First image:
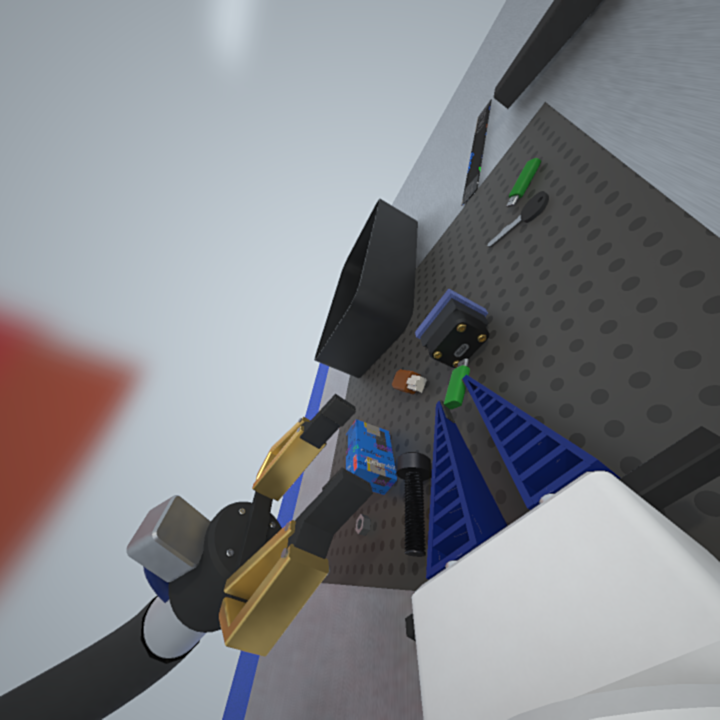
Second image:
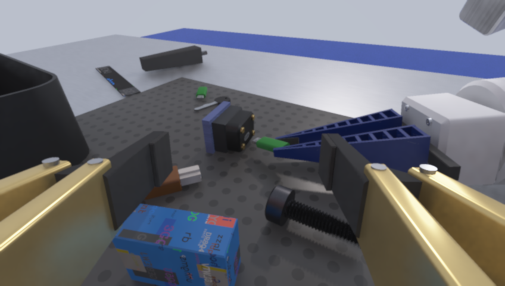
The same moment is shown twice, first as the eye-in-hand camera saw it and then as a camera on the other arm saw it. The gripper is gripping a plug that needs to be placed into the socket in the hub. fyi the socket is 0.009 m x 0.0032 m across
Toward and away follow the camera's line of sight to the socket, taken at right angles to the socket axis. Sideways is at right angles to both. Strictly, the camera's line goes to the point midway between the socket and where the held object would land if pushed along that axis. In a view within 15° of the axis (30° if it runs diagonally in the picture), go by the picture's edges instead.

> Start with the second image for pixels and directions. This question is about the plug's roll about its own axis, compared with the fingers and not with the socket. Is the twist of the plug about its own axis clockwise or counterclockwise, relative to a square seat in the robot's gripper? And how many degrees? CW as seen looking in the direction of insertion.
7° counterclockwise
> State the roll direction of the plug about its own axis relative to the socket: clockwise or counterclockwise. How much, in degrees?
0°
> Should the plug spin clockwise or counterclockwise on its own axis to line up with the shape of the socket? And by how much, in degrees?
0°
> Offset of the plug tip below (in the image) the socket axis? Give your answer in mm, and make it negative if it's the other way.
2
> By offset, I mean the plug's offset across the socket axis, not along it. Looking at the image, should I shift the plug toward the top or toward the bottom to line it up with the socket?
Shift it toward the top of the image.
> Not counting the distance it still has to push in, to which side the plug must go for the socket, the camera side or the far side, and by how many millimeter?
To the far side, 1 mm.
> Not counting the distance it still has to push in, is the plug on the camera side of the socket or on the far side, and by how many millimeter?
On the camera side, 1 mm.
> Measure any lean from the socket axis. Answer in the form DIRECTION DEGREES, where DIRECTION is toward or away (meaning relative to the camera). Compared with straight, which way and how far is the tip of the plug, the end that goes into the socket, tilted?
away 26
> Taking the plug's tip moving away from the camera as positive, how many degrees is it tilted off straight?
26°
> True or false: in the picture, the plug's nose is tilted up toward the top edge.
True
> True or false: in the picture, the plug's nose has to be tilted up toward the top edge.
False
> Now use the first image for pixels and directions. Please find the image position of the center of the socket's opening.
(461, 350)
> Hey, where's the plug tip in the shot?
(463, 361)
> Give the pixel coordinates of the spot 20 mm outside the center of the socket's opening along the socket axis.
(469, 370)
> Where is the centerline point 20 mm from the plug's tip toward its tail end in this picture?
(457, 387)
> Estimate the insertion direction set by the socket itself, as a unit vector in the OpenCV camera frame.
[0.03, -0.63, 0.78]
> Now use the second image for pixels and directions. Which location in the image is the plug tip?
(255, 140)
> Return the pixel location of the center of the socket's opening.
(246, 136)
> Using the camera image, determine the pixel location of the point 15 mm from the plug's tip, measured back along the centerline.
(267, 143)
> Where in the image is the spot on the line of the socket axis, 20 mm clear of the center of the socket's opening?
(268, 140)
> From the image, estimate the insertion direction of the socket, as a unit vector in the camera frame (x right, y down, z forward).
[-0.93, -0.18, 0.31]
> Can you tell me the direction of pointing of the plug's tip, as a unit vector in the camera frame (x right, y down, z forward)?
[-0.70, -0.21, 0.69]
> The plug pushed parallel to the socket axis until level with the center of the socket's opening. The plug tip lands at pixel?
(245, 138)
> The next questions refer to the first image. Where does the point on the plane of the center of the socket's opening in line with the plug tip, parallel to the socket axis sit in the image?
(460, 353)
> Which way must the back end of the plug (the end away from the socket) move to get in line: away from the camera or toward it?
Toward it
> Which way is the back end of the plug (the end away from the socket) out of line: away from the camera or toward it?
Away from the camera
